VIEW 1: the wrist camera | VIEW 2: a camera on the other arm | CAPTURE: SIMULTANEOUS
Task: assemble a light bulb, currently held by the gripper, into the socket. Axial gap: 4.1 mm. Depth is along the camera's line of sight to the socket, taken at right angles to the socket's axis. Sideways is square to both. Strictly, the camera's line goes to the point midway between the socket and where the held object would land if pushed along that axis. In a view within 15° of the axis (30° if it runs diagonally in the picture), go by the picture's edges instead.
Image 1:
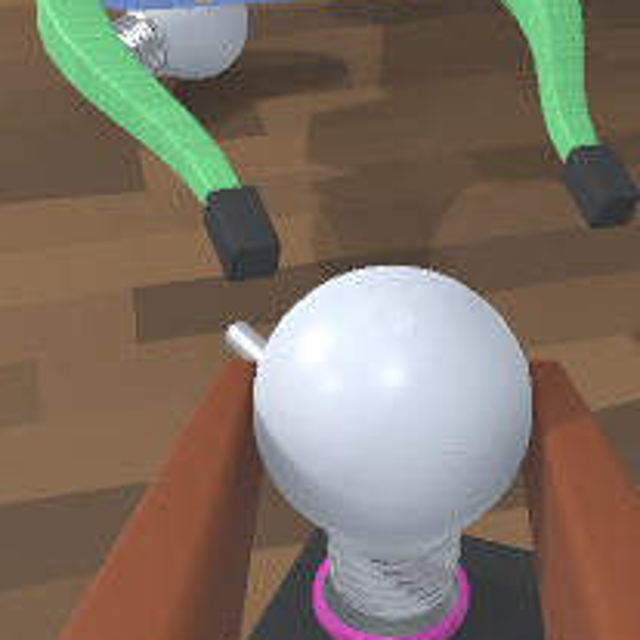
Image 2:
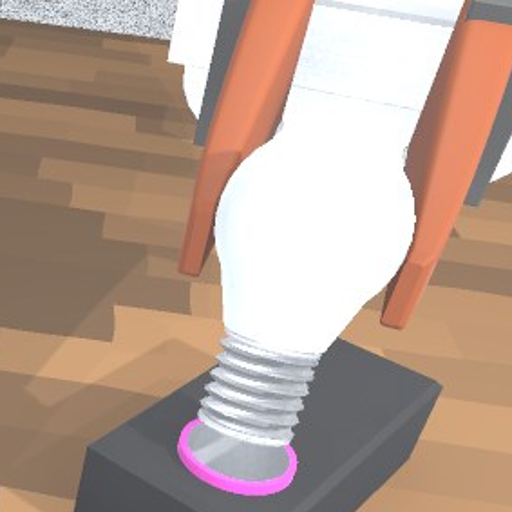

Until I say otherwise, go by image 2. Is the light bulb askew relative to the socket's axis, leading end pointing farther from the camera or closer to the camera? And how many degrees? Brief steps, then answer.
If it were straight, the light bulb would be seen about 58° from end-on
It's seen about 75° from end-on
Its tail end leans 75 - 58 = 17° farther from the camera, so its leading end points closer to the camera
=> closer, 17°
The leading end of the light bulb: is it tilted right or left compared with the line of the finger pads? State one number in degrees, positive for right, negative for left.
0
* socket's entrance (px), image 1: [390, 587]
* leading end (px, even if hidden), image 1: [393, 566]
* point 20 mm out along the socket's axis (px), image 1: [390, 471]
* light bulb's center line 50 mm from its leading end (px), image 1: [392, 325]
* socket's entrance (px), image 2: [238, 449]
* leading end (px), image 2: [242, 429]
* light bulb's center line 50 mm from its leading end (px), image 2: [341, 136]
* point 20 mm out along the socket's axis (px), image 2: [270, 353]
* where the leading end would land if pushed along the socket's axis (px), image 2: [236, 448]
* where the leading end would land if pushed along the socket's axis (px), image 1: [393, 588]
